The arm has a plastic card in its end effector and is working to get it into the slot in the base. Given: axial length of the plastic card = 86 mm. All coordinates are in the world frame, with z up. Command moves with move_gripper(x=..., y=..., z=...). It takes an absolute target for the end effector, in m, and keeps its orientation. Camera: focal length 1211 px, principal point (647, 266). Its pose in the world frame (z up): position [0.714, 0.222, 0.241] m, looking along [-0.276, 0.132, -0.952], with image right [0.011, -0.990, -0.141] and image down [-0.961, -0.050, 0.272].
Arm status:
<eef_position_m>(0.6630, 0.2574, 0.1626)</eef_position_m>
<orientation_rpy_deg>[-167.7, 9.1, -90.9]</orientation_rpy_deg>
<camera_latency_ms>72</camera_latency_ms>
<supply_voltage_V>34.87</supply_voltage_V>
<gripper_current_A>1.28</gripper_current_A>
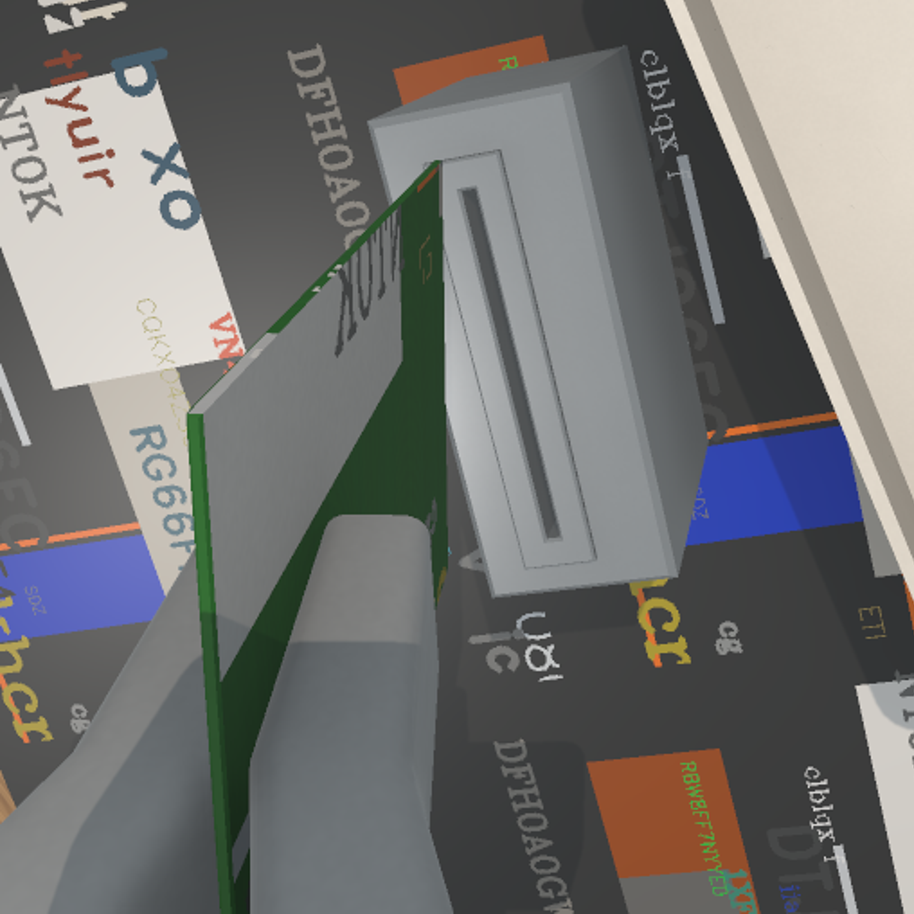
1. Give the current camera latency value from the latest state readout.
72 ms

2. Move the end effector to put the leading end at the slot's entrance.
move_gripper(x=0.6541, y=0.2547, z=0.1382)

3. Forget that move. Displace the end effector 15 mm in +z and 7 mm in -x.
move_gripper(x=0.6560, y=0.2574, z=0.1776)
